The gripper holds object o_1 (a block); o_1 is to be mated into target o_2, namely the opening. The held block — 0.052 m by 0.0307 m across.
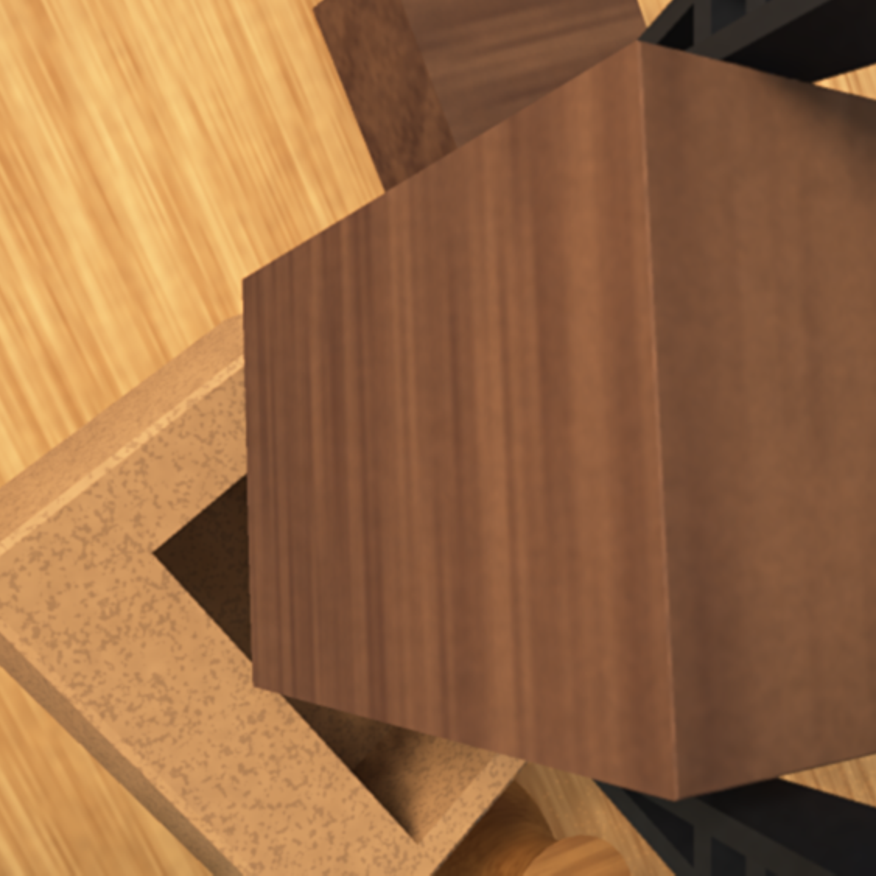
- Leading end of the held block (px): (361, 478)
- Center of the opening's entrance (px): (385, 616)
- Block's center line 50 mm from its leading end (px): (555, 451)
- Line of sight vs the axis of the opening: 25 deg
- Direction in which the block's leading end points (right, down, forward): [-0.59, 0.08, 0.80]
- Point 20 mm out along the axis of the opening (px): (452, 626)
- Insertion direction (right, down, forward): [-0.61, 0.05, 0.79]
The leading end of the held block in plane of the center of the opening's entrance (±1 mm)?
No
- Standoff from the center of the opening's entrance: 5.2 mm
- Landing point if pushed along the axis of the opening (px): (345, 479)
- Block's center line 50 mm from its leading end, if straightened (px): (565, 466)
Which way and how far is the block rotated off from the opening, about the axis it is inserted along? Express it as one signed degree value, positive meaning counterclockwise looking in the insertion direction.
-39°
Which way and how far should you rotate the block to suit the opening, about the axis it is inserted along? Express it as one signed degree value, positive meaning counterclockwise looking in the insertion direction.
+39°
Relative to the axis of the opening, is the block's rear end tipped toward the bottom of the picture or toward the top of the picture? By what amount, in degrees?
Up, 2 deg
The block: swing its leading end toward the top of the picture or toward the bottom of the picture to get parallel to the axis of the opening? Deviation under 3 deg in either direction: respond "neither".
neither
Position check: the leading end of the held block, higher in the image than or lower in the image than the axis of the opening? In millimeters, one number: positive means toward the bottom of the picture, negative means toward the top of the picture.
-18.8
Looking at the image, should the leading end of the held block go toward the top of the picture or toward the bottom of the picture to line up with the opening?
Down
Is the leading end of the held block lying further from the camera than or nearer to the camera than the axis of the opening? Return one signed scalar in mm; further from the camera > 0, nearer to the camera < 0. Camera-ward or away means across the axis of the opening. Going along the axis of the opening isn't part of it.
-7.5
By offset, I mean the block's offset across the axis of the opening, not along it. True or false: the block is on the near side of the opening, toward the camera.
True
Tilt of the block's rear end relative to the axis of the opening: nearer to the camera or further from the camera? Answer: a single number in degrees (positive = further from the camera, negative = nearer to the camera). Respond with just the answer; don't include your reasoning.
-1
